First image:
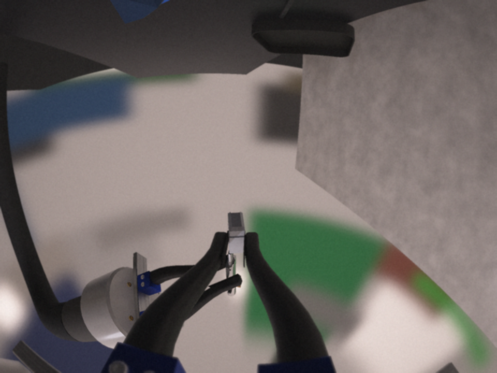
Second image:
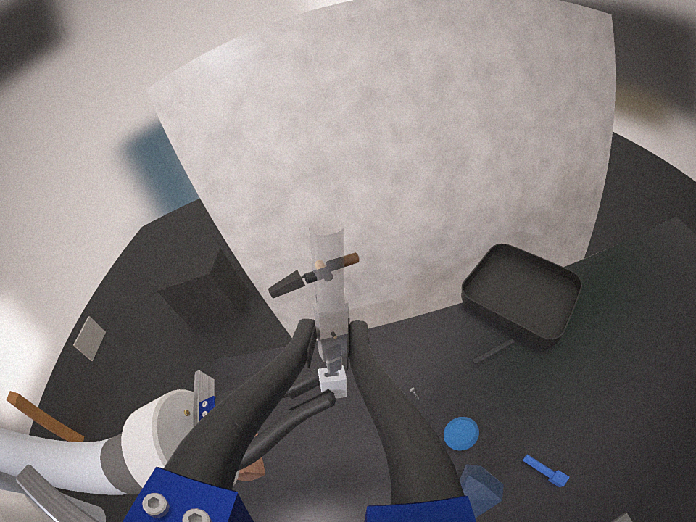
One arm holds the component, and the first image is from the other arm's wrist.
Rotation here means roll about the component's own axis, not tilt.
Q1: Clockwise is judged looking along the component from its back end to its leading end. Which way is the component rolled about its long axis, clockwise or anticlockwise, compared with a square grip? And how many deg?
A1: 29.8° anticlockwise
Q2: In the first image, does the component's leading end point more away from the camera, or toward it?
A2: Toward
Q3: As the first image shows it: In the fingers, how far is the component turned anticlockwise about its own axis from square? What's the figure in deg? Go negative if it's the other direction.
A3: -29.8
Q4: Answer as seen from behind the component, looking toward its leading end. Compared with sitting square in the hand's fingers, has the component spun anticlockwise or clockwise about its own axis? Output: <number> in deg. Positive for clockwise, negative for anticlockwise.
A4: -29.8
